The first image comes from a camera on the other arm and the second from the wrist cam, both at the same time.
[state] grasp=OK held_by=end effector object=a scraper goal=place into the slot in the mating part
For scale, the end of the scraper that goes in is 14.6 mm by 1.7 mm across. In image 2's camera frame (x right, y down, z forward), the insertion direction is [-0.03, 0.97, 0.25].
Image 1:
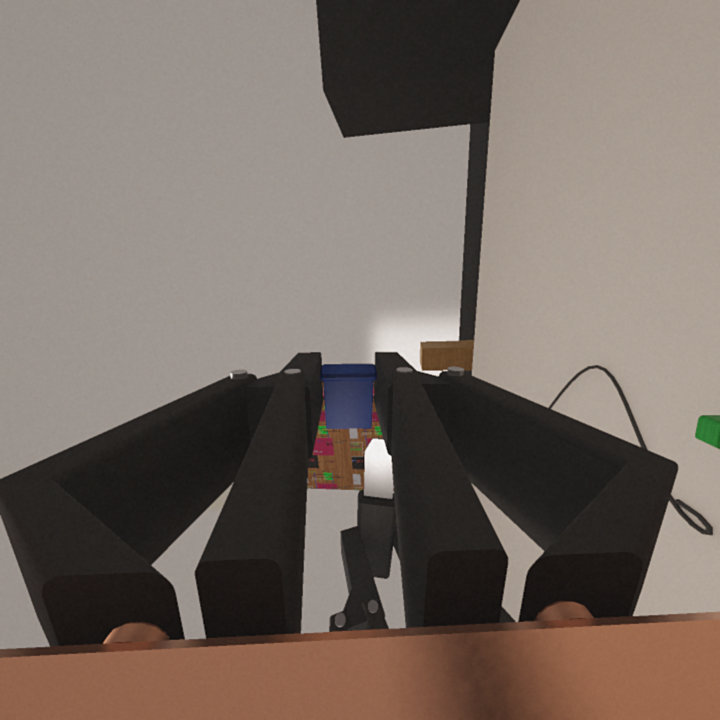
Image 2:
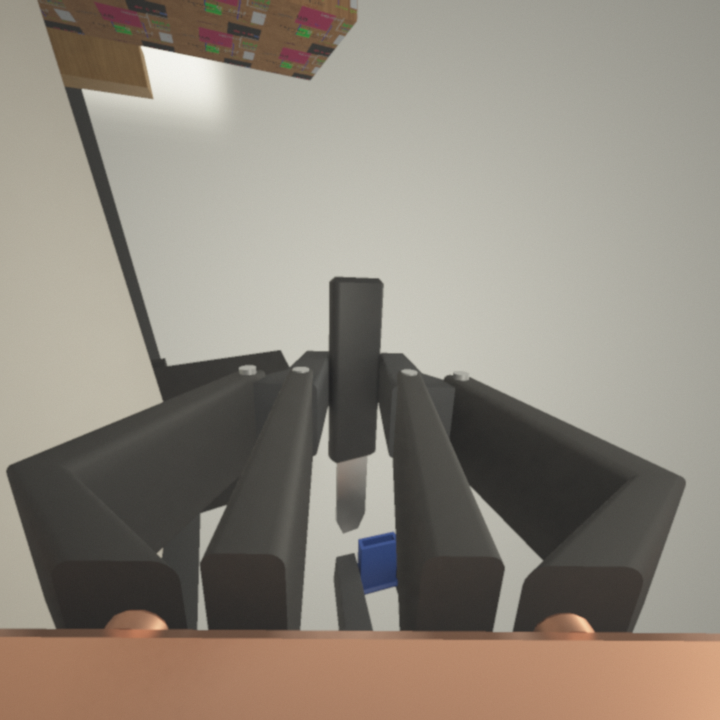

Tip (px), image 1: (381, 439)
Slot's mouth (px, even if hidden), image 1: (348, 423)
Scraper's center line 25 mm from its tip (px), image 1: (379, 476)
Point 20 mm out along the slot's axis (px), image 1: (349, 455)
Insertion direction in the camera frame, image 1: [0.01, -0.87, -0.50]
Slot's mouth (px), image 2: (378, 540)
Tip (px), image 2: (350, 530)
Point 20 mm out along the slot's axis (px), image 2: (380, 506)
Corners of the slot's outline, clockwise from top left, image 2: (361, 540), (392, 534), (394, 539), (363, 546)
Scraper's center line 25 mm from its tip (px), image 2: (351, 485)
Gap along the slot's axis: 10 mm
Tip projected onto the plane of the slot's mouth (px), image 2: (349, 547)
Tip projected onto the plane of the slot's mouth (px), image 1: (382, 423)

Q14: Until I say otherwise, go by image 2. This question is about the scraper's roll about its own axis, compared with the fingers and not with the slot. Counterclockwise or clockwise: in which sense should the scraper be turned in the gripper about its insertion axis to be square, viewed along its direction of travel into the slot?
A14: Clockwise

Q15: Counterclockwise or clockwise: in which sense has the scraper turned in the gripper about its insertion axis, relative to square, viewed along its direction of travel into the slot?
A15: Counterclockwise

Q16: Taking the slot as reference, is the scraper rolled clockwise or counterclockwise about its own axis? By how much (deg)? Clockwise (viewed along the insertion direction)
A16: 10 deg counterclockwise

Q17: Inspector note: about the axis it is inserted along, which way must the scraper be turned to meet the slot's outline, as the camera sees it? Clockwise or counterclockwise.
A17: clockwise

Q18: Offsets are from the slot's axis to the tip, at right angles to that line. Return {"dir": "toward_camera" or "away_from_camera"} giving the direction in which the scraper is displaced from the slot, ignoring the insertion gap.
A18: {"dir": "toward_camera"}

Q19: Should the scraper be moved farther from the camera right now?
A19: Yes

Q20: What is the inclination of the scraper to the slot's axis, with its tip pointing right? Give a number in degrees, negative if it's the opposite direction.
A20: 0
